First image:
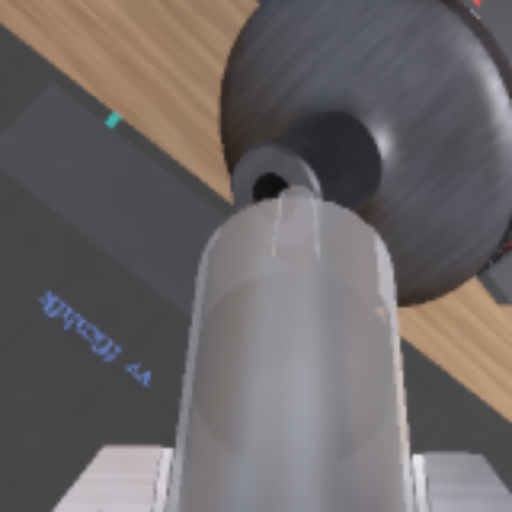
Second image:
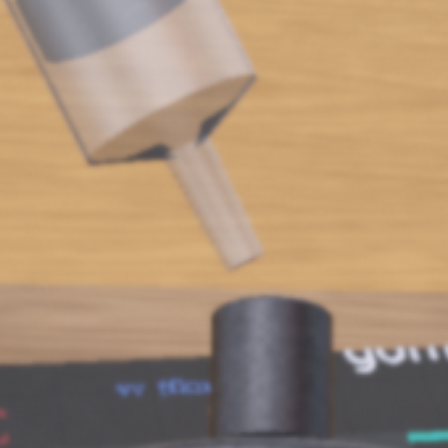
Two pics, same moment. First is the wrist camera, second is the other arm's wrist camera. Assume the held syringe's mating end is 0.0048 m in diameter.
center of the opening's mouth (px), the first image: x=274, y=198
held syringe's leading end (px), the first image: x=297, y=202
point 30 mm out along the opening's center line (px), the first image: x=93, y=304
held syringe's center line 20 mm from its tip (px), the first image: x=294, y=312
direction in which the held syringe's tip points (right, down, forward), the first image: [0.03, -0.65, 0.76]
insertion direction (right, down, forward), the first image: [0.55, -0.46, 0.70]
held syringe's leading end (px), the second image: x=245, y=262
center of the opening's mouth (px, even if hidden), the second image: x=272, y=314
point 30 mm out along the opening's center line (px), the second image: x=275, y=40
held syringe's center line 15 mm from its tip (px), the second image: x=173, y=123
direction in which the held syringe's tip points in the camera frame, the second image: [0.46, 0.89, -0.03]
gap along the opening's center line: 3.5 mm
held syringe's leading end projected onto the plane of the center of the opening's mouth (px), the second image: x=245, y=297
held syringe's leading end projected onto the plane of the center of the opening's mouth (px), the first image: x=315, y=191
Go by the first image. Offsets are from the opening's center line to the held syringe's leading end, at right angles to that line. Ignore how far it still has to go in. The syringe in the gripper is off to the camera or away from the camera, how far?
To the camera, 5.3 mm.
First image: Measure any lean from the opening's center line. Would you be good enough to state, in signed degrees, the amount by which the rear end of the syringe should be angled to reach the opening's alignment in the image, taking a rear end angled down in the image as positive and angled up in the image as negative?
-24.4°
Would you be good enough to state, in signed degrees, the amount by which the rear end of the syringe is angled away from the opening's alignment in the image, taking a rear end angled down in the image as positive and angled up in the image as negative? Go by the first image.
+24.4°
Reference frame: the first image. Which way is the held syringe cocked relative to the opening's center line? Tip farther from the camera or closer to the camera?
farther
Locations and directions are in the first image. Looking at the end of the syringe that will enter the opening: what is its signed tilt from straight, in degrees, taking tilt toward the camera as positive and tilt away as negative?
-22.1°
